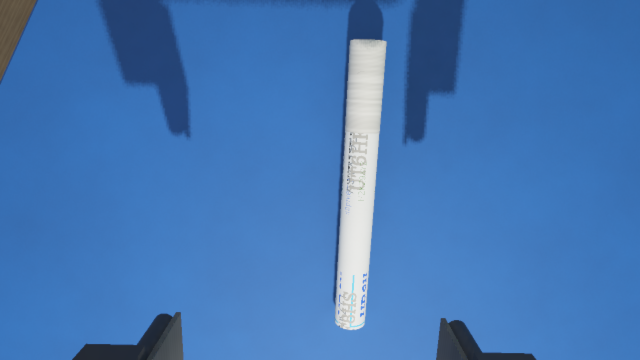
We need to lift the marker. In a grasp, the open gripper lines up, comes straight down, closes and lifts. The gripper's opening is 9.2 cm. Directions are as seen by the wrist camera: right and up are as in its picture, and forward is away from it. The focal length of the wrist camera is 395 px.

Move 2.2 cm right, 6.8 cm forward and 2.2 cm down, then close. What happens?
It's held firmly, and lifts cleanly.
